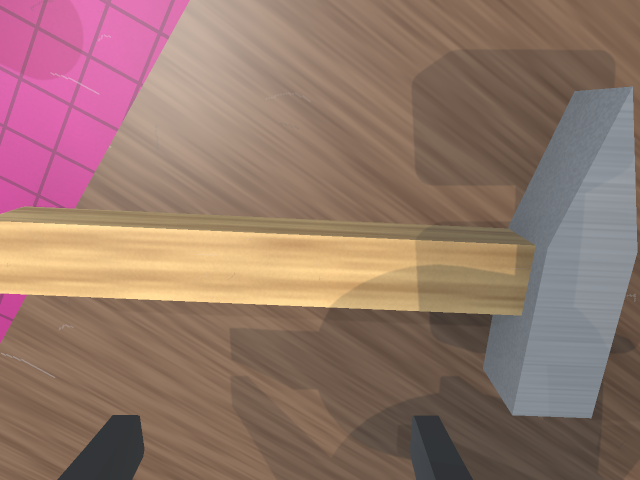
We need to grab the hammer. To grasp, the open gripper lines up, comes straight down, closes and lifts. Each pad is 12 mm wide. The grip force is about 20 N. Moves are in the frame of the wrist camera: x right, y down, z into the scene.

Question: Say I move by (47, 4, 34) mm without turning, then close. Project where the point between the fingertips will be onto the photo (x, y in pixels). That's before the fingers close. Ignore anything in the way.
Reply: (436, 398)

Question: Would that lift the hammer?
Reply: No
